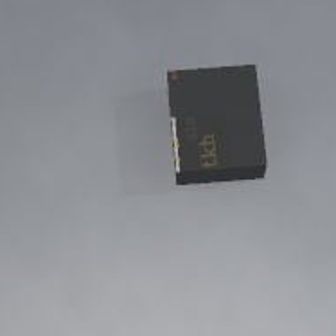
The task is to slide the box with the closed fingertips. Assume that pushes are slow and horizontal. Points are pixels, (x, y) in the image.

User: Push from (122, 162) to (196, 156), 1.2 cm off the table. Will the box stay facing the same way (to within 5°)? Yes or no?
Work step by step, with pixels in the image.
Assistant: In the image, it goes mostly right.
The center of mass is at (215, 125).
The push's line passes below the center of mass.
Pushing right, below the center of mass, turns it counterclockwise.
Answer: No
